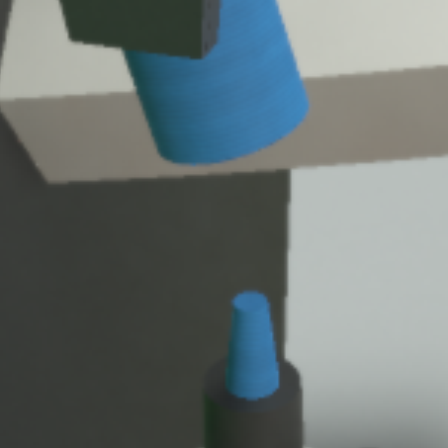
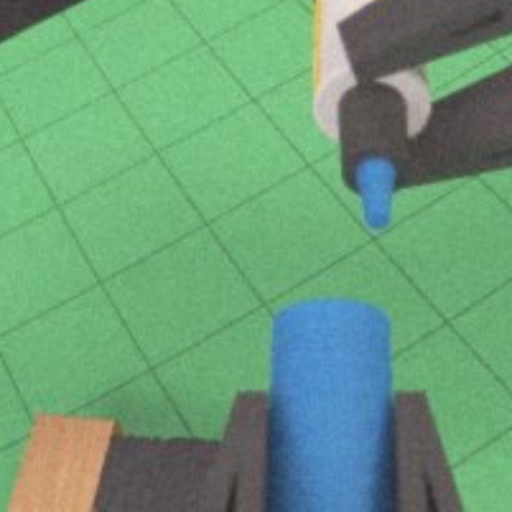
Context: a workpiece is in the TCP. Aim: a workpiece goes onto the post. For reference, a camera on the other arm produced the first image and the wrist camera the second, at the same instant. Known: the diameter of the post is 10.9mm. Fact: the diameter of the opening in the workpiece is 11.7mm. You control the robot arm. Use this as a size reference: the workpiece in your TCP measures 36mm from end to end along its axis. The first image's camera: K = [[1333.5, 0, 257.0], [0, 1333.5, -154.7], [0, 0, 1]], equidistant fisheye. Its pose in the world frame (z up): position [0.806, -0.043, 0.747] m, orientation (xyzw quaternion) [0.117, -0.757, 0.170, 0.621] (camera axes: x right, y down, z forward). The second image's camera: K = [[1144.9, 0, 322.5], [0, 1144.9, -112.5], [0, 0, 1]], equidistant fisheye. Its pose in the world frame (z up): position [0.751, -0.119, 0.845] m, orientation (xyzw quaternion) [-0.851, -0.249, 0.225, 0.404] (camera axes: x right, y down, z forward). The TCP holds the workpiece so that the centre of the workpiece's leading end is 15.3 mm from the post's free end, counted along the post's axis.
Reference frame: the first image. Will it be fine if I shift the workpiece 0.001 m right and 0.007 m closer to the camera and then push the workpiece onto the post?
No. Swing the workpiece's rear end 16.0 degrees right and 6.0 degrees closer to the camera, pivoting on its leading end. Then make that move, and guide it straight on.
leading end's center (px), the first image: (233, 128)
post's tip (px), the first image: (250, 301)
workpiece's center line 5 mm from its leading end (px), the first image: (218, 81)
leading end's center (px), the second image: (331, 322)
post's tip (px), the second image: (378, 221)
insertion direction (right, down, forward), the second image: [0.00, -0.46, 0.89]
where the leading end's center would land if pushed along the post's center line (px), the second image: (331, 239)
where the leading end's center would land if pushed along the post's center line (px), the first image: (237, 260)
